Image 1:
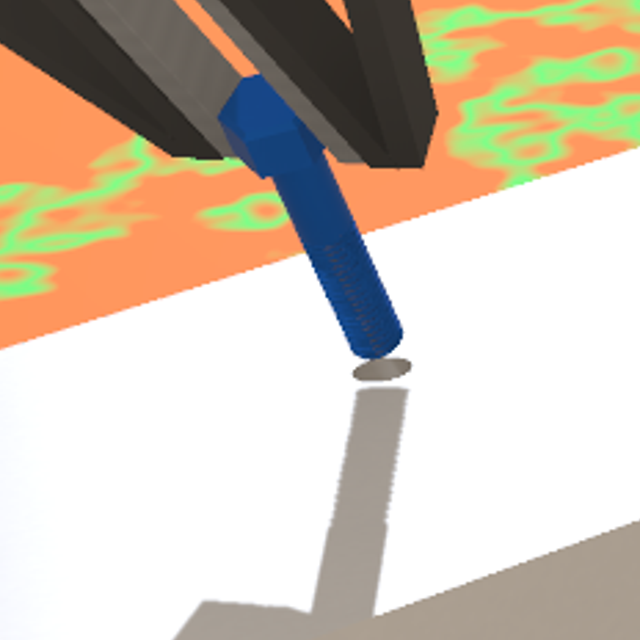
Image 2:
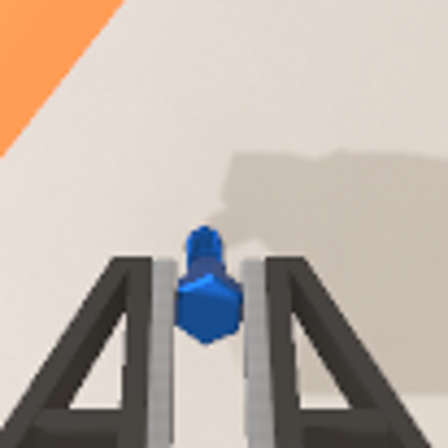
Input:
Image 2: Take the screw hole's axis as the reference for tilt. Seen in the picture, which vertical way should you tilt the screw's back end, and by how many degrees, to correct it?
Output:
Up, 25°
